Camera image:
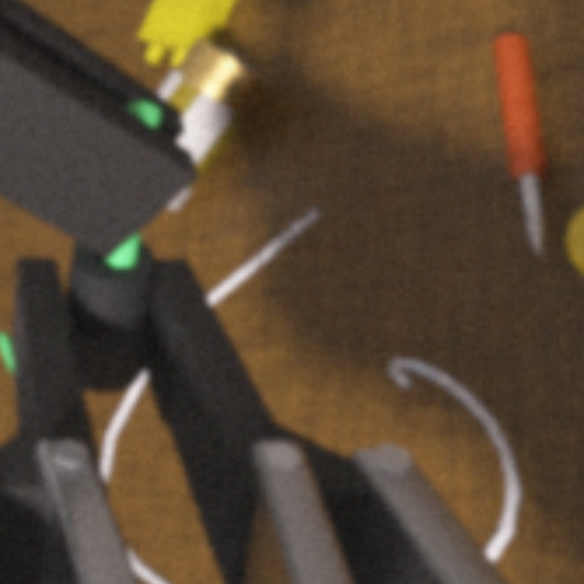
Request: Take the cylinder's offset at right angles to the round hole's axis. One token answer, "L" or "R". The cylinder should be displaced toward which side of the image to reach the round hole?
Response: L
